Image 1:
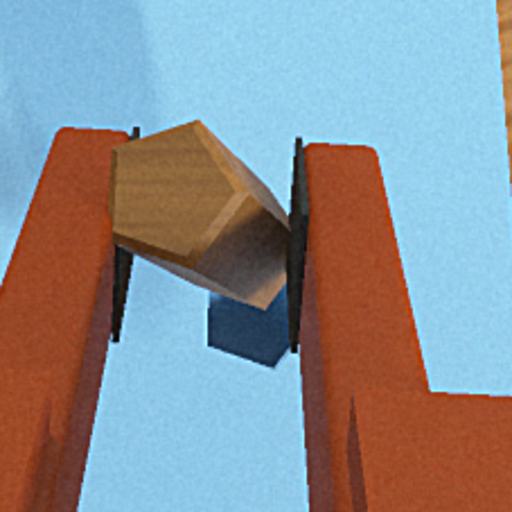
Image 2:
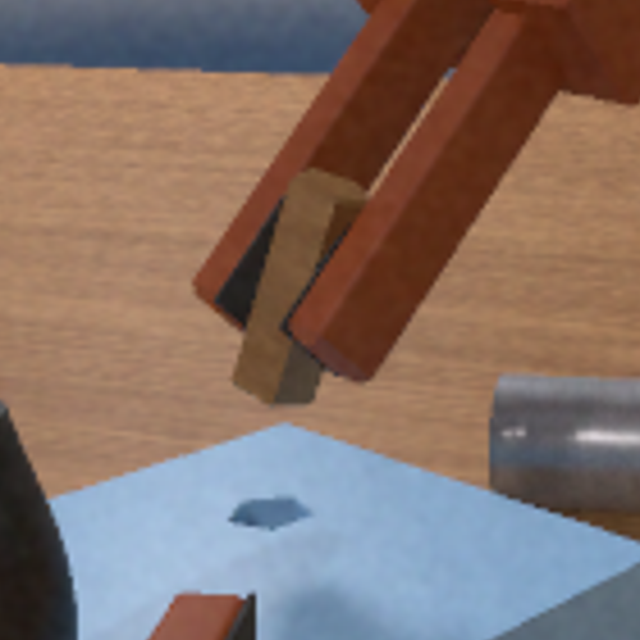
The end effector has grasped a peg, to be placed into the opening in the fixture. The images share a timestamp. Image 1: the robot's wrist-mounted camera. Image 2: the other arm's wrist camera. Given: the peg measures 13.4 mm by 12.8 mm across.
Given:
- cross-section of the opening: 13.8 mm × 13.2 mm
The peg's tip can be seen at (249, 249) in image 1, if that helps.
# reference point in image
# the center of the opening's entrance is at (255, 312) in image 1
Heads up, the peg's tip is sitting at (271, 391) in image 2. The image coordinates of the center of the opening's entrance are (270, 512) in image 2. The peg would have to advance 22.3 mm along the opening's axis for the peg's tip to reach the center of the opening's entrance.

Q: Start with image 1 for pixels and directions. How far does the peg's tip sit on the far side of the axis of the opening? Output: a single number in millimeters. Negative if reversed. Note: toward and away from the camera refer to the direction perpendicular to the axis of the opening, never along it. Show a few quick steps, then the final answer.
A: Image 1: tip at (249, 249), opening at (255, 312)
Image 2: tip at (271, 391), opening at (270, 512)
Let g be the gap along the axis, d the offset away from image 1's camera, and s the offset to the right in image 1
s ≈ -3.2 mm
In image 1 it looks 6.2 mm out along the axis: 0.33 g + 0.94 d + 0.02 s = 6.2
In image 2 it looks 19.6 mm out along the axis: 0.92 g - 0.12 d + 0.37 s = 19.6
Solving: g = 22.4 mm, d = -1.2 mm
Final answer: -1.2
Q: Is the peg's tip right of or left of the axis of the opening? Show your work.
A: Tip at (249, 249), opening at (255, 312)
Gap along the axis ≈ 22.3 mm
Pushed straight in, it lands at (228, 312)
Its miss has a component of 25.8 px left
Scale that way ≈ 8.07 px/mm
Offset = 25.8 / 8.07 = 3.2 mm
Final answer: left
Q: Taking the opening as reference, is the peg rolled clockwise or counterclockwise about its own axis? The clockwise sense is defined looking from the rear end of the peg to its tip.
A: clockwise
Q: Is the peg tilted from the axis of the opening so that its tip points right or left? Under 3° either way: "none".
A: right
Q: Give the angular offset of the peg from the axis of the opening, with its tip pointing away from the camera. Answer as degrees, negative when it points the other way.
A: +17
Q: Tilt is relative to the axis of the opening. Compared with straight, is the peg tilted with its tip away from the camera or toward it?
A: It's tilted with its tip away from the camera.
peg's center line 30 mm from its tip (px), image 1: (184, 202)
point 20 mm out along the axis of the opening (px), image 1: (276, 257)
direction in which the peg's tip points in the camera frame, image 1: [0.17, 0.22, 0.96]
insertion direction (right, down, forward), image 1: [-0.14, 0.42, 0.90]
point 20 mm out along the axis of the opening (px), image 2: (259, 400)
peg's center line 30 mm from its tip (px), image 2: (324, 219)
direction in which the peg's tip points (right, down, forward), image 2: [-0.36, 0.81, 0.46]
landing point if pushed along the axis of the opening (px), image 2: (283, 517)
